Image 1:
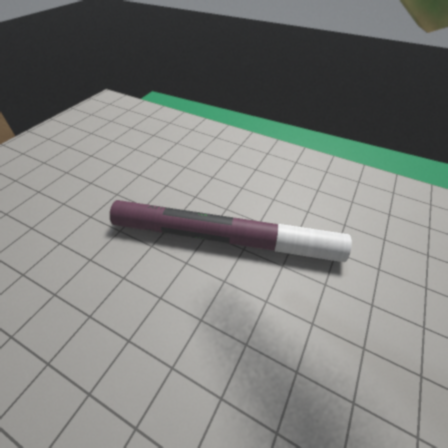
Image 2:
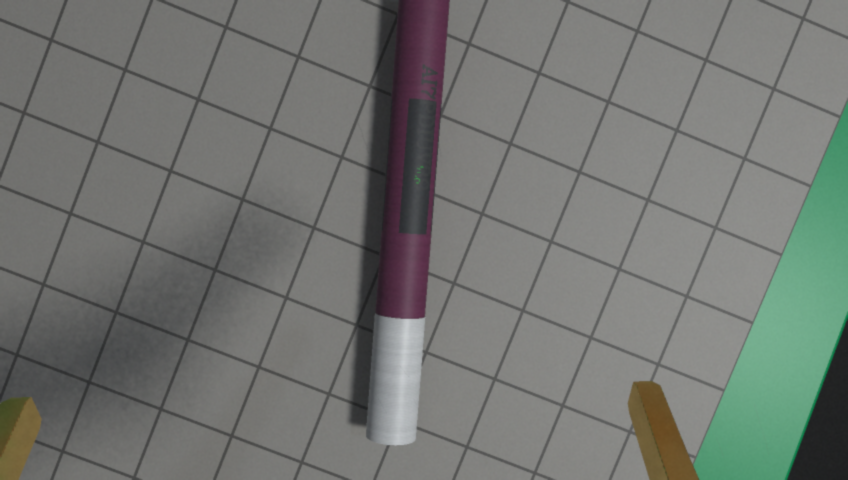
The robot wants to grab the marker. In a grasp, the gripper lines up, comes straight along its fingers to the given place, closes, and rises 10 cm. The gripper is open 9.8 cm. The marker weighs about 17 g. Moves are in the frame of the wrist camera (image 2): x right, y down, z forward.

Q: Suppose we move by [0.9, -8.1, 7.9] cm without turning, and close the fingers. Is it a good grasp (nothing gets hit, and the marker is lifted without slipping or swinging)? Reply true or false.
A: false

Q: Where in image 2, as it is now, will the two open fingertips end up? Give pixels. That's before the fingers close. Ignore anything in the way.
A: [218, 36] and [584, 33]

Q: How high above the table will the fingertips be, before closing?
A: 4.4 cm

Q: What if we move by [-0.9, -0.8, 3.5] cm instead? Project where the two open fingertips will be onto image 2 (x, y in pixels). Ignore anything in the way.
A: [77, 335] and [545, 324]
